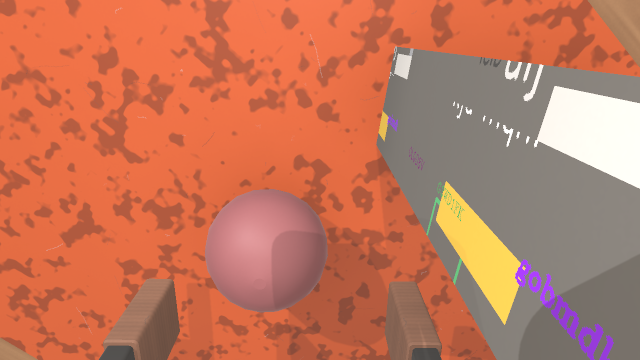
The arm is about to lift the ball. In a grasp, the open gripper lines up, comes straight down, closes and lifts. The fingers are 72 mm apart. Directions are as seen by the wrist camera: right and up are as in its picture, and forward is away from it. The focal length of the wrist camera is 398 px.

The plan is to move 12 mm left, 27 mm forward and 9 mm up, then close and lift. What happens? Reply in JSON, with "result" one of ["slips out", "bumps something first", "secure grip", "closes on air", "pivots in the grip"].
{"result": "secure grip"}

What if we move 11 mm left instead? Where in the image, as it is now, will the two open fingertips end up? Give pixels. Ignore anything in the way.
[144, 306] and [353, 308]

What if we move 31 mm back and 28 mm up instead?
[136, 238] and [405, 241]

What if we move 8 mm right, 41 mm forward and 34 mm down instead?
[227, 354] and [388, 355]
